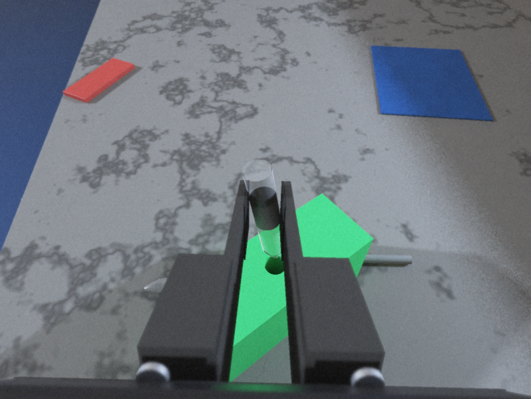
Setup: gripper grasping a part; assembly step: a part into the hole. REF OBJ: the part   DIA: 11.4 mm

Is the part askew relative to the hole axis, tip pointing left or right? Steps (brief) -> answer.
Tip at (275, 255)
50 mm back along its center line: (262, 193)
If it were straight, that would be at (277, 193)
The difference has a component of 15.3 px left
At about 2.47 px/mm, that's 15.3 / 2.47 = 6.2 mm
Its top leans asin(6.2 / 50) = 7° that way, so its tip points right
=> Right
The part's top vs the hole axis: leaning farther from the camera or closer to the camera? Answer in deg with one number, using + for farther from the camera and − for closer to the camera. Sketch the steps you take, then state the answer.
Tip at (275, 255)
50 mm back along its center line: (262, 193)
If it were straight, that would be at (277, 193)
The difference has a component of 0.5 px farther from the camera
At about 1.9 px/mm, that's 0.5 / 1.9 = 0.3 mm
Its top leans asin(0.3 / 50) = 0° that way
=> 0
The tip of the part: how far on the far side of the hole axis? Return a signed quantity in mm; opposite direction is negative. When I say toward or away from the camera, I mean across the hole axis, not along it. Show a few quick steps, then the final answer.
Tip at (275, 255), hole at (275, 264)
Gap along the axis ≈ 16.0 mm
Pushed straight in, it lands at (275, 270)
Its miss has a component of 5.7 px closer to the camera
Scale that way ≈ 1.62 px/mm
Offset = 5.7 / 1.62 = 3.5 mm
=> -3.5
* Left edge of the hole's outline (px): (264, 264)
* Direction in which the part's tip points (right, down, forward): [0.13, 0.63, 0.76]
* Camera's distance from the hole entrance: 19.6 cm
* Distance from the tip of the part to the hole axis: 3.5 mm
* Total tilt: 7 degrees
